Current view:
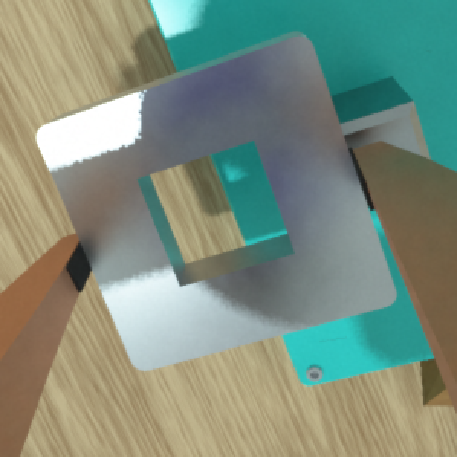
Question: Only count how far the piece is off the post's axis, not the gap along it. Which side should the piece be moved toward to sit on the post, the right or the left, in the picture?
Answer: right
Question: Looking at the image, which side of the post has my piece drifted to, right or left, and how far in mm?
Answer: Left, 36.9 mm
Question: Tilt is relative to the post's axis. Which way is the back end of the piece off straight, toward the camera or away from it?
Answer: Toward the camera, by 5°.
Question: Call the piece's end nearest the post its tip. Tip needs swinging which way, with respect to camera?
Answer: Toward the camera.
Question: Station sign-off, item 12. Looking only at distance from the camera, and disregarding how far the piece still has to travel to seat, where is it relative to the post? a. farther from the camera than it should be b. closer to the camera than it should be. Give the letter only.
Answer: a
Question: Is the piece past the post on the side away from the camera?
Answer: Yes
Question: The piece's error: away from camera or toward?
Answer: Away from the camera.
